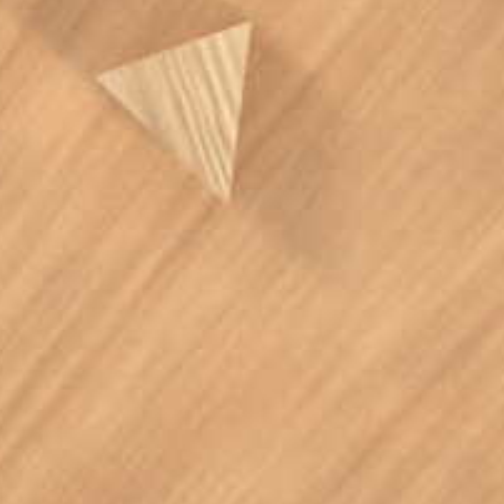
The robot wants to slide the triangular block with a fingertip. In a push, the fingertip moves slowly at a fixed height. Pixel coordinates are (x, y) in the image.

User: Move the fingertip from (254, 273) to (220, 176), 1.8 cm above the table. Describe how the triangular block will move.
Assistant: It slides along with almost no turn.
